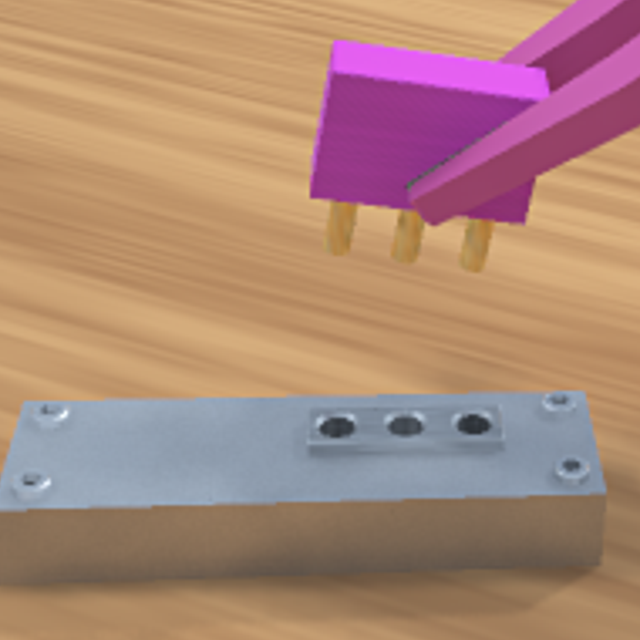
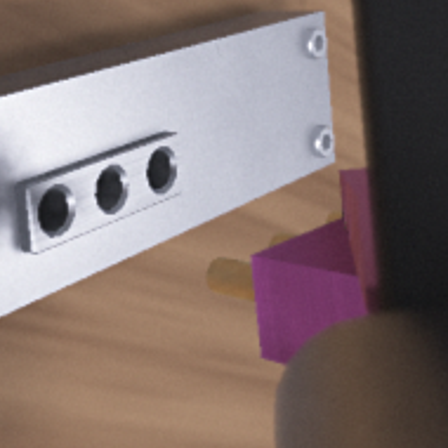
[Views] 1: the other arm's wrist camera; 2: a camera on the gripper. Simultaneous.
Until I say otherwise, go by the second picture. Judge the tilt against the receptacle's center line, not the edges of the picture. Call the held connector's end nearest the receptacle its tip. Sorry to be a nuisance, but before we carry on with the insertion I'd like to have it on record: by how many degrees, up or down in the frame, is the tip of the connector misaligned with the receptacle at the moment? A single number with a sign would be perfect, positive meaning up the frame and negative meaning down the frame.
+2°
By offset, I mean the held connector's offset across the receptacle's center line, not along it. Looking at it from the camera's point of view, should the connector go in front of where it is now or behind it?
front
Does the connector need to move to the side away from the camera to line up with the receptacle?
No
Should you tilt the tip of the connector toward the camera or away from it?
toward
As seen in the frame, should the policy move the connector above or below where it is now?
Above
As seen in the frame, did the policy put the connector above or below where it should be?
Below
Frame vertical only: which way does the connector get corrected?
Toward the top
